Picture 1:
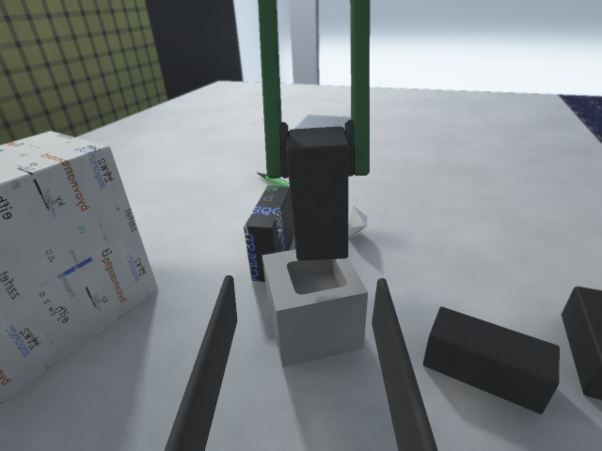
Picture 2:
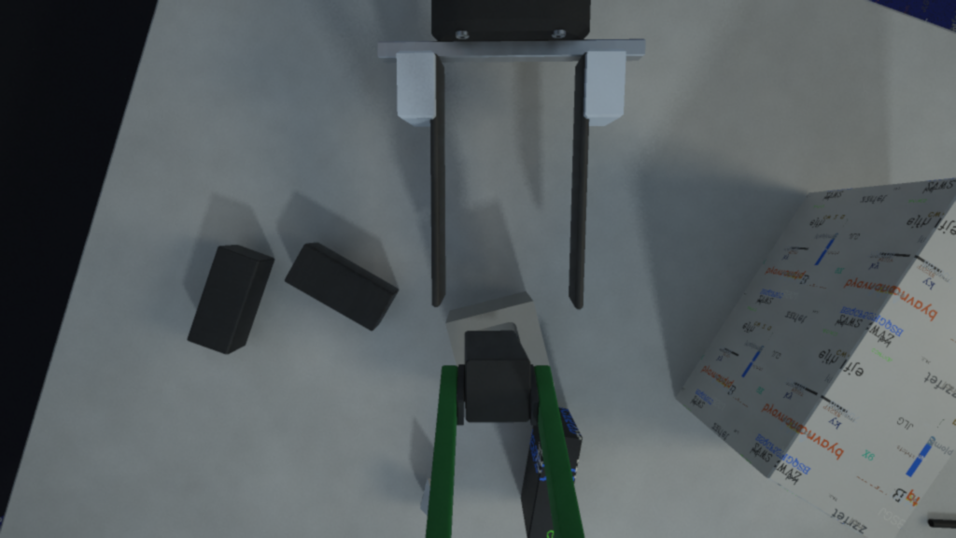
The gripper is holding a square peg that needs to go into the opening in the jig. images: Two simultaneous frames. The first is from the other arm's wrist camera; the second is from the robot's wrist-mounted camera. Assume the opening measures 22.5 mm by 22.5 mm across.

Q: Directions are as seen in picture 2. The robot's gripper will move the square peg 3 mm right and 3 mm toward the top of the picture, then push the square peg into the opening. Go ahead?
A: Not yet. That move goes the wrong way. Twist the square peg 14° counterclockwise, as seen from its rear end. Move the square peg 3 mm right and 3 mm toward the bottom of the picture. Then guide it straight in.
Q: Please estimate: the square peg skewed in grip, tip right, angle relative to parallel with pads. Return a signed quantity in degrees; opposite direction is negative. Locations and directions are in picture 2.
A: -2
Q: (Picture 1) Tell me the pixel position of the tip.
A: (321, 245)
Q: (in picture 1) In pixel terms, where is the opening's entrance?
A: (315, 273)
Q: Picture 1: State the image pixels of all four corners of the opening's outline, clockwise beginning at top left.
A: (285, 262), (332, 254), (348, 285), (296, 295)
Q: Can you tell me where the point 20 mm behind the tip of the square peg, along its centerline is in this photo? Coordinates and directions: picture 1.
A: (319, 201)
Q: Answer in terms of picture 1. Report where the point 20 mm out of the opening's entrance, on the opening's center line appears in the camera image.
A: (314, 235)
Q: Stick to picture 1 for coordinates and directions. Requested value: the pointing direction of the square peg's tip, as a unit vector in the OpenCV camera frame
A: [0.06, 0.84, 0.54]
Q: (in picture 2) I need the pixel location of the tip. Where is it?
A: (490, 355)
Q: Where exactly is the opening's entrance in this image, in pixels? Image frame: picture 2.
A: (495, 352)
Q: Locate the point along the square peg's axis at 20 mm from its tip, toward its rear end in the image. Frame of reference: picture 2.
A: (493, 369)
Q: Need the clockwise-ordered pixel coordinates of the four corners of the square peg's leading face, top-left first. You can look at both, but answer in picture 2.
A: (465, 331), (514, 331), (514, 379), (465, 379)
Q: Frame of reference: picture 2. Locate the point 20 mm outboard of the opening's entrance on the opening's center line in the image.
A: (497, 365)
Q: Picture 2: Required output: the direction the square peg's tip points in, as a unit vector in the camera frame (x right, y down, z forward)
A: [-0.03, -0.07, 1.00]
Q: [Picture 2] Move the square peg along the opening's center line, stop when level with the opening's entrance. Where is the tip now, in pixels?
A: (489, 345)
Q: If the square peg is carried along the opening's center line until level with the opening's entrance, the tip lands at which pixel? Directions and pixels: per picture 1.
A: (322, 277)
